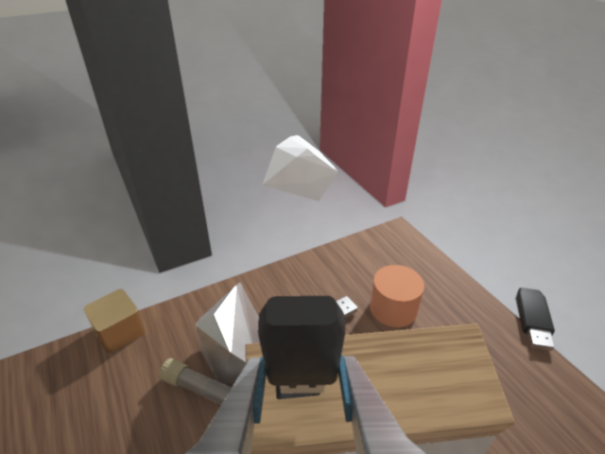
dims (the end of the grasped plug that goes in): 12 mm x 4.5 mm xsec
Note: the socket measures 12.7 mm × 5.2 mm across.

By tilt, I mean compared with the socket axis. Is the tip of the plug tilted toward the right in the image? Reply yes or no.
yes
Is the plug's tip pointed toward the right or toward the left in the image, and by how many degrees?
Toward the right, 1.7°
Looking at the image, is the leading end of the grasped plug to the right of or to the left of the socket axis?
right
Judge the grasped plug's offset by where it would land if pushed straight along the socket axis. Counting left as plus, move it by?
1 mm
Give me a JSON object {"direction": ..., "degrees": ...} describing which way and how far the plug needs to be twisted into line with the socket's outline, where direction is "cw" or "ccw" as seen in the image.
{"direction": "ccw", "degrees": 5.1}
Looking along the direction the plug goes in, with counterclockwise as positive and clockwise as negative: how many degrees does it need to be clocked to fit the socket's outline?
5.1°
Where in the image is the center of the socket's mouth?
(297, 388)
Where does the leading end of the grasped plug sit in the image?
(302, 385)
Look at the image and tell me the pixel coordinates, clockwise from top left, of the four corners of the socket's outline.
(275, 381), (318, 377), (320, 395), (276, 399)
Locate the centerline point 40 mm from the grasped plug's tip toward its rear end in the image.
(301, 323)
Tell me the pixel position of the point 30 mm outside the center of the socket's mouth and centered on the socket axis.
(299, 347)
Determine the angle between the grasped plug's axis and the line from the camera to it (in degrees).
17.5°
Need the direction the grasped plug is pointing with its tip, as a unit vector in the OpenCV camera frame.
[0.00, 0.61, 0.80]
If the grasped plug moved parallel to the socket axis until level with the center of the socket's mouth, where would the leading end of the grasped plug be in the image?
(302, 389)
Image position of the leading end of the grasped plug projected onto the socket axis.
(297, 383)
